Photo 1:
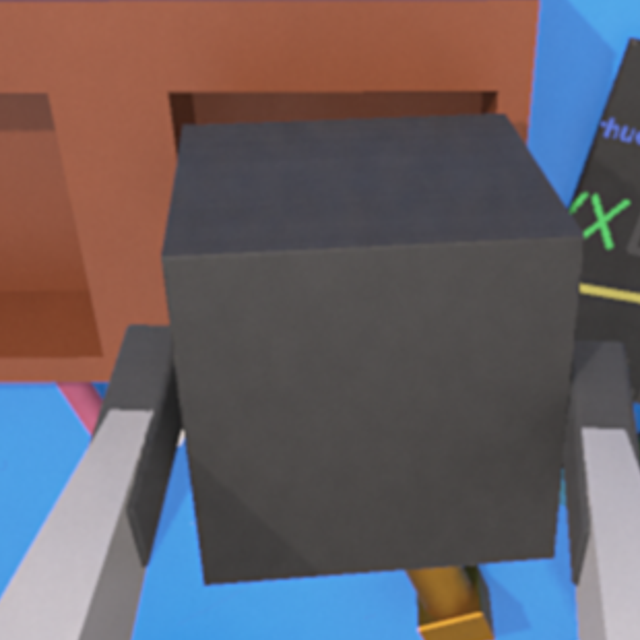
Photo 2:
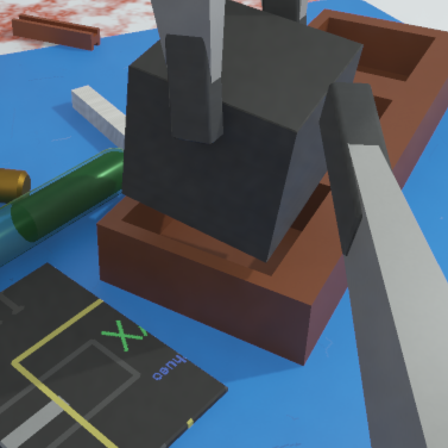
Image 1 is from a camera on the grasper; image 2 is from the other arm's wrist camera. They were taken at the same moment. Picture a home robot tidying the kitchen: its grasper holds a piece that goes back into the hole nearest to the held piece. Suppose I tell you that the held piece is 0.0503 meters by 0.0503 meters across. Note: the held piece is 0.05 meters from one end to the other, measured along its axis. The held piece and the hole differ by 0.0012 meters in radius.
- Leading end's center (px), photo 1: (350, 266)
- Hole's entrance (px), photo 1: (338, 234)
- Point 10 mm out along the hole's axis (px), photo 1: (337, 265)
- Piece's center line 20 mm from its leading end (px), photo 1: (360, 320)
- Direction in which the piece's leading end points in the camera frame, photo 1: [-0.12, -0.53, 0.84]
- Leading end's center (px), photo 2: (227, 181)
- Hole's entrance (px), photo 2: (229, 203)
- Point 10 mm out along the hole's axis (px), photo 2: (230, 178)
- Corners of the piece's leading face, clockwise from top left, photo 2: (196, 114), (328, 169), (266, 263), (121, 194)
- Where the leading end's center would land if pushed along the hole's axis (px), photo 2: (226, 206)
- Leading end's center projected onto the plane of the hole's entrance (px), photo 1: (351, 234)
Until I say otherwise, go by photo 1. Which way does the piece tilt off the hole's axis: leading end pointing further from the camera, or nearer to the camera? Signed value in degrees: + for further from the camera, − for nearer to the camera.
8
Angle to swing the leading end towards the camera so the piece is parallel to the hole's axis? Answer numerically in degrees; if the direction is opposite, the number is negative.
8
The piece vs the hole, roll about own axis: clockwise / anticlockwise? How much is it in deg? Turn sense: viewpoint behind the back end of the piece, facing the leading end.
0 degrees
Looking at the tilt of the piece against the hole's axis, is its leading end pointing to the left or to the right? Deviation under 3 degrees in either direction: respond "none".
Left
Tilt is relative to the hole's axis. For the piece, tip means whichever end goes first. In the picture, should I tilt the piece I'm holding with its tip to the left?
No
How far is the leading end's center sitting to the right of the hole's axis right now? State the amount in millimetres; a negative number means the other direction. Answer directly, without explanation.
2.2
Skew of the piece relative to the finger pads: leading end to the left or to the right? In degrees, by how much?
Left, 9 degrees
